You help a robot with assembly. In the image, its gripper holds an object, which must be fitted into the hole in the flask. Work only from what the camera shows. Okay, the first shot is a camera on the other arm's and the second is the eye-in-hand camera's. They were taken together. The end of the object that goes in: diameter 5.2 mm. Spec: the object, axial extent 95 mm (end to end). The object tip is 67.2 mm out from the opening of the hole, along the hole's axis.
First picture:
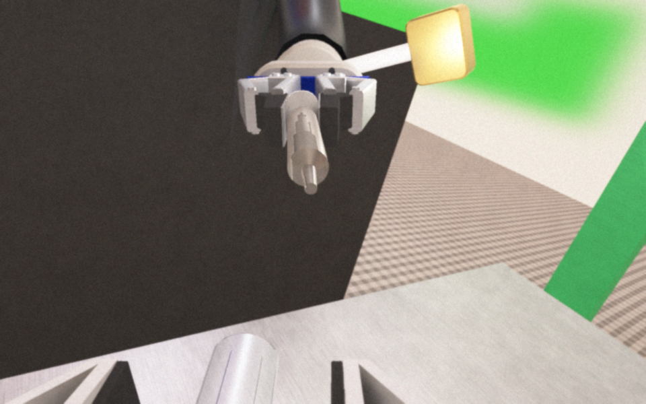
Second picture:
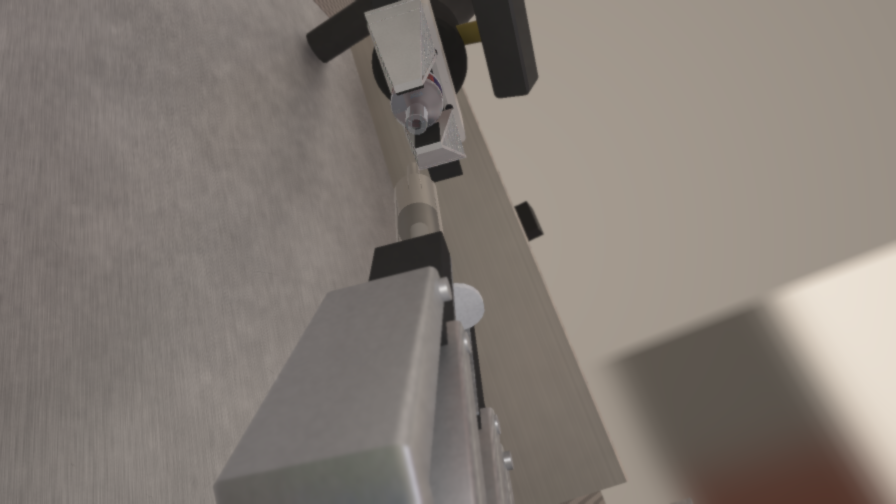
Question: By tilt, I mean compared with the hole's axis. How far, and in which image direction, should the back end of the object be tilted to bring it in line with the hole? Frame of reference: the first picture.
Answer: 5° to the right
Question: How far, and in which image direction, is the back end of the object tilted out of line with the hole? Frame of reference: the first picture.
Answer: 5° to the left
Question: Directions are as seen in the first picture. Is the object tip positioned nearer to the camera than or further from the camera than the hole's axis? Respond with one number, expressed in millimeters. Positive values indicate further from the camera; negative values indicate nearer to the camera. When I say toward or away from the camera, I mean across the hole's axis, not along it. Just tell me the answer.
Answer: -4
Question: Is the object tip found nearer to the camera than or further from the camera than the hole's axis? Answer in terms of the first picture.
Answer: nearer
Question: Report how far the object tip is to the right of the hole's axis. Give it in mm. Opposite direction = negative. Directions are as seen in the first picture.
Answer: 9
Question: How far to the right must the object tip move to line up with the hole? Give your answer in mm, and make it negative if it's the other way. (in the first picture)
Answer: -9
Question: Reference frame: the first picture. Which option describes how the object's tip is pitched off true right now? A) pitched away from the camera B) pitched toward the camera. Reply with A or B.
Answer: A
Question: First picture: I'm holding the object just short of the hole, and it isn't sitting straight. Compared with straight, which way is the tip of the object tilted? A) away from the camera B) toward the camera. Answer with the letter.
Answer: A
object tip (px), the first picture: (310, 188)
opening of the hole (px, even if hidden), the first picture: (246, 357)
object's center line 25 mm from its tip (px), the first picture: (307, 160)
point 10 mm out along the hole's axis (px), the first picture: (255, 315)
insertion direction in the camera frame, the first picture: [0.00, 0.42, -0.91]
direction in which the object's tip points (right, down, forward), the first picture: [0.08, 0.46, -0.88]
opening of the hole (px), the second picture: (416, 124)
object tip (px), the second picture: (412, 167)
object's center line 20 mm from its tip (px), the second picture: (415, 195)
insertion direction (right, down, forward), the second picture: [-0.03, -0.56, 0.83]
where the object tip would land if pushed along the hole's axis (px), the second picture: (415, 106)
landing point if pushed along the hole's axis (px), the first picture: (299, 347)
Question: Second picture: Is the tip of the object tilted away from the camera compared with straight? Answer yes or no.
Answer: no
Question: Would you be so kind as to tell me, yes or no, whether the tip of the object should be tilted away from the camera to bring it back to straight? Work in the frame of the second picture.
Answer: Yes
